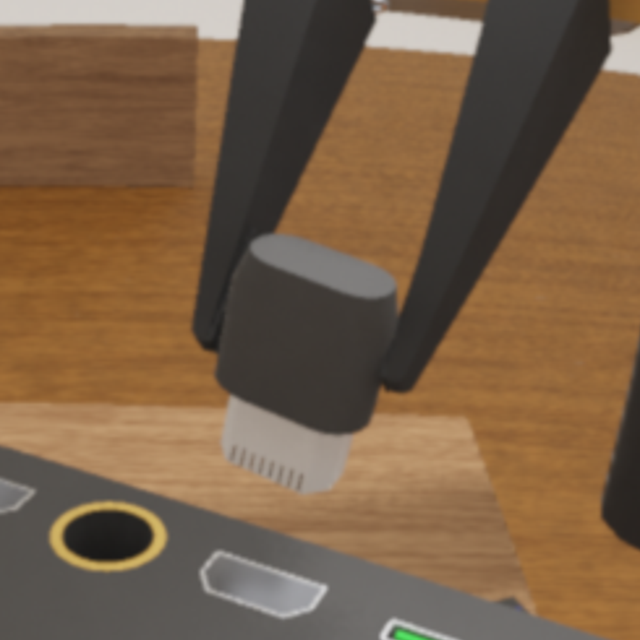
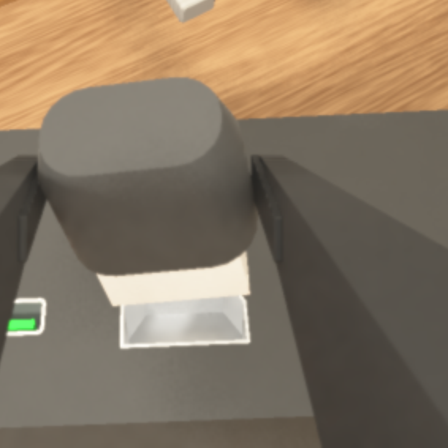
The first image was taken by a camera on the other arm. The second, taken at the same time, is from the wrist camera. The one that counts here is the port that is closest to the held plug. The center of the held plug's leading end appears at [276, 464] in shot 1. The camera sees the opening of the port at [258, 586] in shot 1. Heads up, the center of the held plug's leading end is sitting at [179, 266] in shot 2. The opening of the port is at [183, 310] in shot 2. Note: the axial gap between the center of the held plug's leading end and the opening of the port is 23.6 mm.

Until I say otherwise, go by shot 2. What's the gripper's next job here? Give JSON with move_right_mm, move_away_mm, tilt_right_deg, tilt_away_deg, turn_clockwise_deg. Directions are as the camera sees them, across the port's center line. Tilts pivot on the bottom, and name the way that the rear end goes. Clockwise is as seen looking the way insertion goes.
{"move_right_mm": 0.1, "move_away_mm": 3.7, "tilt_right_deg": 8, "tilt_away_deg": 0, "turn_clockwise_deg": -1}
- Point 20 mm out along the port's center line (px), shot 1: [266, 492]
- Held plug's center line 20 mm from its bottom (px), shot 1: [300, 363]
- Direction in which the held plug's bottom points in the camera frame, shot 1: [-0.12, 0.75, 0.65]
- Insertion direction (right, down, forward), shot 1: [0.00, 0.80, 0.60]
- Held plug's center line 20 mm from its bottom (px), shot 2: [155, 199]
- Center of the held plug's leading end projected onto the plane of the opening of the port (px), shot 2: [184, 333]
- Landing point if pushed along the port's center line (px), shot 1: [266, 574]
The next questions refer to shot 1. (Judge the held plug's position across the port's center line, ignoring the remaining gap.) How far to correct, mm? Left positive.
1.3 mm
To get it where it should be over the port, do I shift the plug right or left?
left
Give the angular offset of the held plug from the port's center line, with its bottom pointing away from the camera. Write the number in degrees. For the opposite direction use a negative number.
3
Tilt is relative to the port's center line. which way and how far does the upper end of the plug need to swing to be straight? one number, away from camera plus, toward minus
+3°
